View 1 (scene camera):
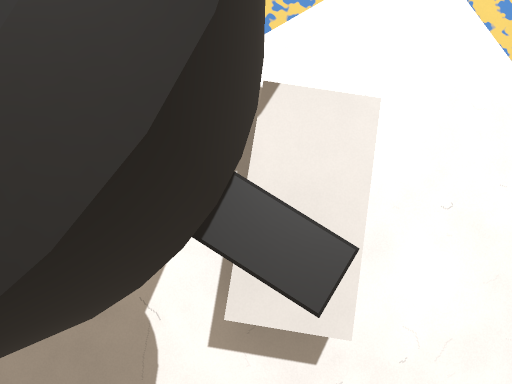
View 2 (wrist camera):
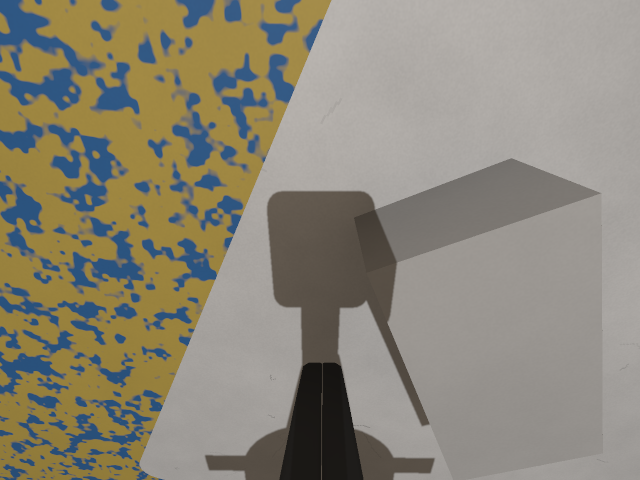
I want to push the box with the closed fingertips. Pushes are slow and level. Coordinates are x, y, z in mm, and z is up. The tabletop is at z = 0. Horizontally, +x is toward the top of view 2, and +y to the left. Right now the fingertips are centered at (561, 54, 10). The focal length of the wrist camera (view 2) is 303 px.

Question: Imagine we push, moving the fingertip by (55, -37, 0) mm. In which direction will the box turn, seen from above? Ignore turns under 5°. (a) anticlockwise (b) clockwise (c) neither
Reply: b

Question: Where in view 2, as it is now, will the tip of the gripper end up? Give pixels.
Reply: (446, 239)

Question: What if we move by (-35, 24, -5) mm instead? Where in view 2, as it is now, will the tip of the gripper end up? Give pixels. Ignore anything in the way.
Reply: (268, 412)

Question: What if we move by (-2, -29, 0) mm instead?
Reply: (398, 372)
